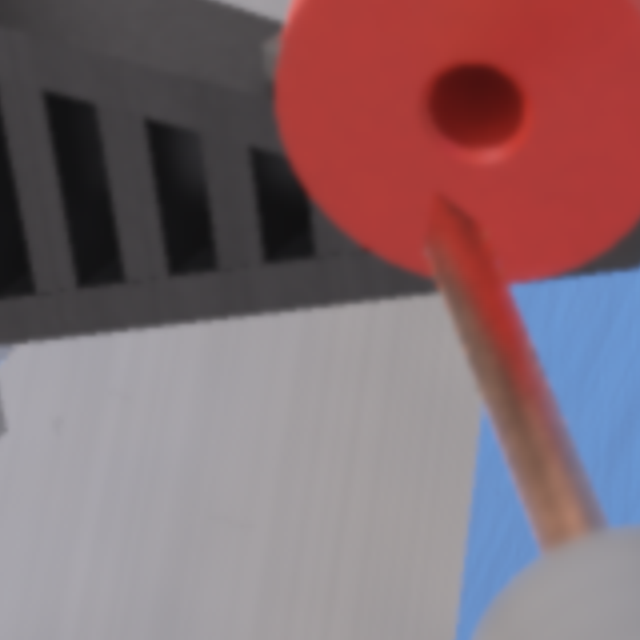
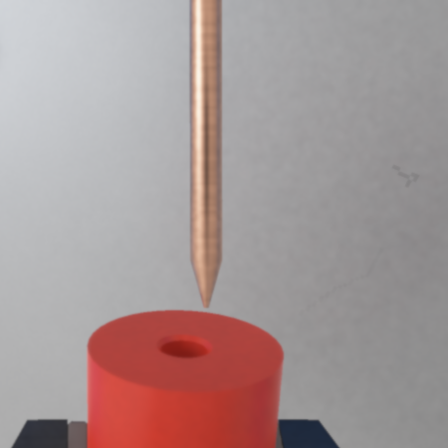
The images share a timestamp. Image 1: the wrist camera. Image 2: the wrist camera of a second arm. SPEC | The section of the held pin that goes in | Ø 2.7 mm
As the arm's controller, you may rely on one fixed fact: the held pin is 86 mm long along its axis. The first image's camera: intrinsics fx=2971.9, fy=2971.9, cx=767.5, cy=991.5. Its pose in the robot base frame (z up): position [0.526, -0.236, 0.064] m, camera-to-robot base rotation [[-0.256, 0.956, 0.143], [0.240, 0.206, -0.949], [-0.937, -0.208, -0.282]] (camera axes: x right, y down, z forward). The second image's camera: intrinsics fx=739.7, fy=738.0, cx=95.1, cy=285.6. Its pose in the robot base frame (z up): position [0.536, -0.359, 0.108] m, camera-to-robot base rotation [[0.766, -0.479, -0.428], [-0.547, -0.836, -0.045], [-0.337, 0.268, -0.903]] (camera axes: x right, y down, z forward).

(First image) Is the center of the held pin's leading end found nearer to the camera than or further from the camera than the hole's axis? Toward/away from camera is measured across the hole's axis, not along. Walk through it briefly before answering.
The first image: tip at [437, 196], hole at [475, 112]
The second image: tip at [206, 307], hole at [184, 345]
Let g be the gap along the axis, d the offset away from the first image's camera, and s the offset to the right in the first image
s ≈ -1.1 mm
In the first image it looks 3.8 mm out along the axis: 0.51 g + 0.86 d + 0.01 s = 3.8
In the second image it looks 3.4 mm out along the axis: 0.91 g - 0.03 d + 0.41 s = 3.4
Solving: g = 4.3 mm, d = 1.9 mm
Answer: Further
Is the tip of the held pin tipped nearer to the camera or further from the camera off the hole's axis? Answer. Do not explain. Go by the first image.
Further
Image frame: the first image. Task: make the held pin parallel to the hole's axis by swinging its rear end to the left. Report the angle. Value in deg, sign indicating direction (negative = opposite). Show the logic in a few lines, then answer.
Tip at [437, 196]
20 mm back along its center line: [543, 459]
If it were straight, that would be at [390, 474]
The difference has a component of 147.9 px to the right
At about 26.0 px/mm, that's 147.9 / 26.0 = 5.7 mm
Its rear end leans asin(5.7 / 20) = 17° that way, so its tip points to the left
Answer: 17
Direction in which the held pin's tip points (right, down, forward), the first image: [-0.28, -0.69, 0.67]
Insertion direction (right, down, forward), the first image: [0.01, -0.72, 0.69]
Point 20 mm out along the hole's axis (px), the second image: [194, 121]
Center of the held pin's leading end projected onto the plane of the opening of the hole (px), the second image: [203, 352]
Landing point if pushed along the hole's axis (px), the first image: [446, 143]
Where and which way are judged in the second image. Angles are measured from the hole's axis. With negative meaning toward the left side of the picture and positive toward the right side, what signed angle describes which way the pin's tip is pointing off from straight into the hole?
+3°
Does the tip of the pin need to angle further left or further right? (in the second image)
Further left
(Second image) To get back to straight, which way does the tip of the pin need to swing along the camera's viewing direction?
Away from the camera
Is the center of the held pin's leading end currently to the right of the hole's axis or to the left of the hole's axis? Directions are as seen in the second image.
Right
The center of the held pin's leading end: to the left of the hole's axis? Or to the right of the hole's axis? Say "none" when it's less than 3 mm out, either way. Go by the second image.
none
